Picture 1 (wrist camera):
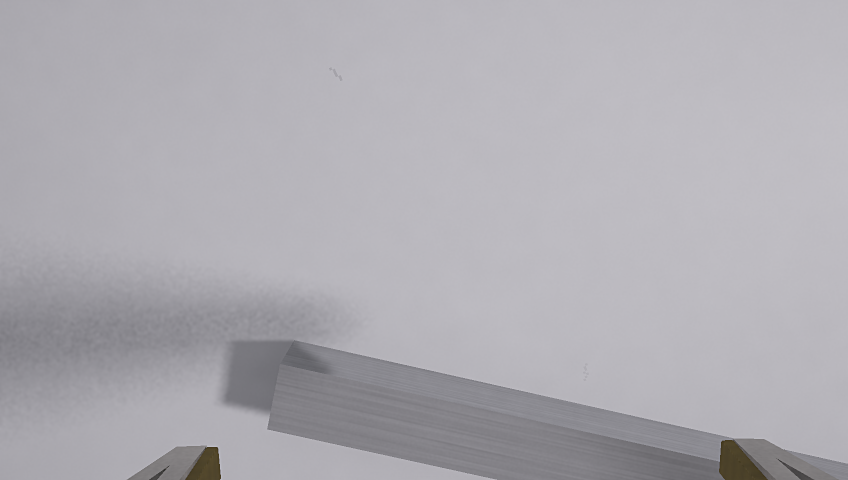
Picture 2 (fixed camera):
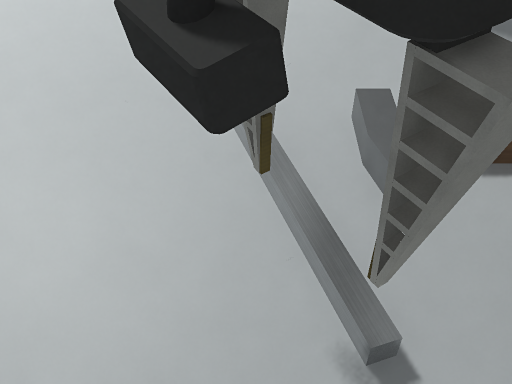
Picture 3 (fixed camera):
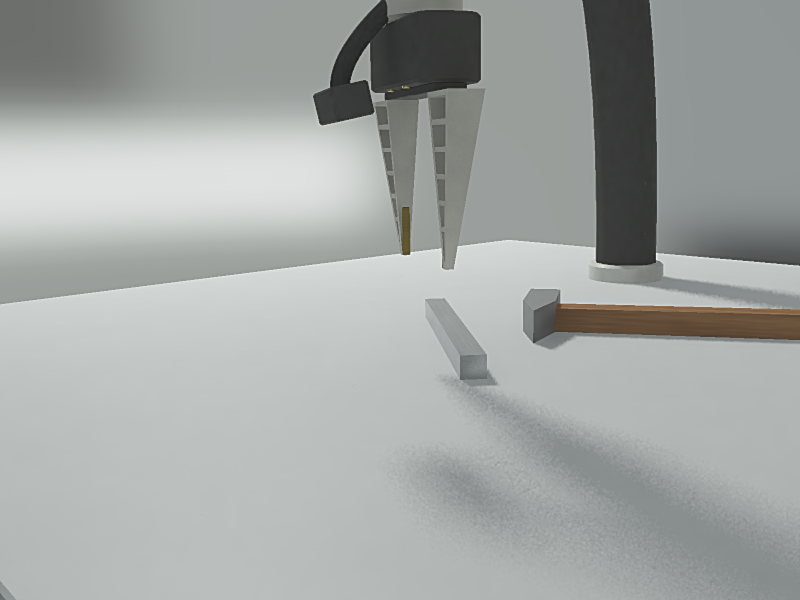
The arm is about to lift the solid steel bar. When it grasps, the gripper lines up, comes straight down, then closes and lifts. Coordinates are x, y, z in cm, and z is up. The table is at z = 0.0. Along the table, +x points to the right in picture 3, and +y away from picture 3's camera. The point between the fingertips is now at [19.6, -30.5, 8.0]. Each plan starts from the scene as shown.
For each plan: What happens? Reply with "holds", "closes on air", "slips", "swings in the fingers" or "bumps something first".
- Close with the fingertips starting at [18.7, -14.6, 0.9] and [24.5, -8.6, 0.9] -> slips
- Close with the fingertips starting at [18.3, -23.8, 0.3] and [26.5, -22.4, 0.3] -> holds
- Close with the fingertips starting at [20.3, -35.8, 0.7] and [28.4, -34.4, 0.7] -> closes on air
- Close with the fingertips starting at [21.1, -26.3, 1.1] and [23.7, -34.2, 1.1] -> bumps something first
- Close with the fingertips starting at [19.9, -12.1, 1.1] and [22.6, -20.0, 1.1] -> bumps something first
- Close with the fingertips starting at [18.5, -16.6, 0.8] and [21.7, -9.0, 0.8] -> slips
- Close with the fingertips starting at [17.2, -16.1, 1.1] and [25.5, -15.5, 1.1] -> swings in the fingers
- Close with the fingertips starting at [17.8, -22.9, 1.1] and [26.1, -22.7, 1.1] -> holds
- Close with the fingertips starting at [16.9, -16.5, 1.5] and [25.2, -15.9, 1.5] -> swings in the fingers
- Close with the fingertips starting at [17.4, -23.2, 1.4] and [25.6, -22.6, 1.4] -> holds
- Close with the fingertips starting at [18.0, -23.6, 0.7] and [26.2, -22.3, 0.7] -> holds
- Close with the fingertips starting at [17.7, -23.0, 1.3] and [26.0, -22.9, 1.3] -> holds
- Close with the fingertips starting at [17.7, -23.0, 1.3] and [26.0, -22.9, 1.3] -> holds
